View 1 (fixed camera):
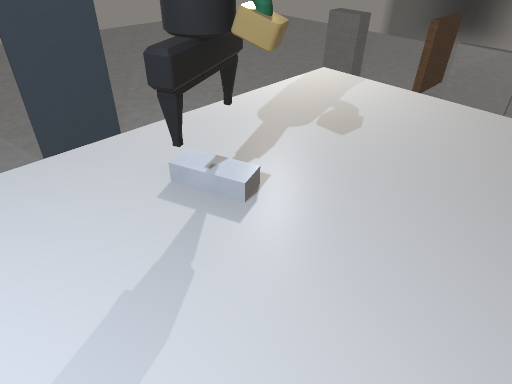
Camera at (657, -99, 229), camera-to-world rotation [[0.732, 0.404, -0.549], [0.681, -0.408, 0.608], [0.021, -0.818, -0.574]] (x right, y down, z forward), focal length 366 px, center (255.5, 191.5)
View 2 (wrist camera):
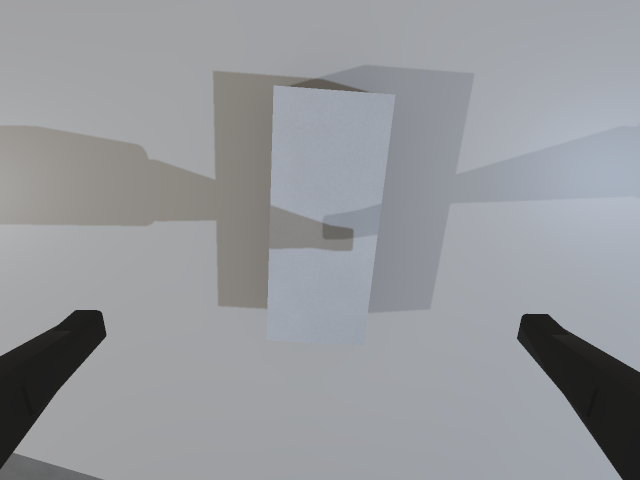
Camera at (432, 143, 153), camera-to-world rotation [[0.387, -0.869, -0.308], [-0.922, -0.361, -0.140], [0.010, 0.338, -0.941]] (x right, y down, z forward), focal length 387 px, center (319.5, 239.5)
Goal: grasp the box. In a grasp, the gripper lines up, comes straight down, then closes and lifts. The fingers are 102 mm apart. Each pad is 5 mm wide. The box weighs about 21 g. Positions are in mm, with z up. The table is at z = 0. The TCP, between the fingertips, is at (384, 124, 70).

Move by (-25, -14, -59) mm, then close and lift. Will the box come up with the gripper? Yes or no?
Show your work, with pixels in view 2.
Open fingertips: (199, 306) and (445, 308)
Their height above the table: 12 mm
Way in: clear.
The fingers overlap it by 13 mm from their tips.
Width at the pads: 37 mm
Once gripped, the pads press on it head-on.
Weight: about 21 g
Center of mass: (323, 220), 38 mm horizontally from the middle of where it's gripped
The pads can hold that.
Answer: Yes

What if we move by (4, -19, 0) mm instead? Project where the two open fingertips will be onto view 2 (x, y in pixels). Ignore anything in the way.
(184, 335) and (590, 338)

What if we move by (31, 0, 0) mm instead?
(135, 211) and (593, 216)
